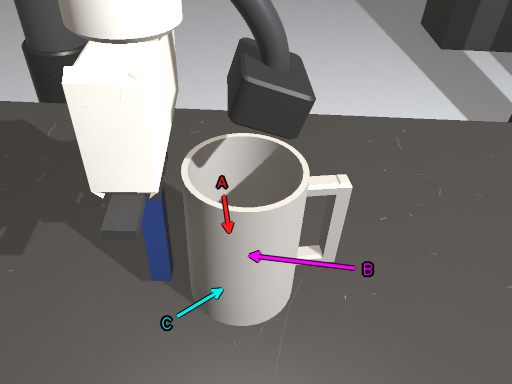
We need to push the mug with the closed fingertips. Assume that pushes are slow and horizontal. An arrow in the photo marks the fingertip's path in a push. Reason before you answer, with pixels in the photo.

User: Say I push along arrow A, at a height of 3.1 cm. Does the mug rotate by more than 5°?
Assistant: Center of mass: (253, 237)
Path: (224, 196) to (229, 231)
Looking along the push, its line passes 1.3 cm right of the center of mass.
Pushing on the right turns it counterclockwise.
Answer: Yes.
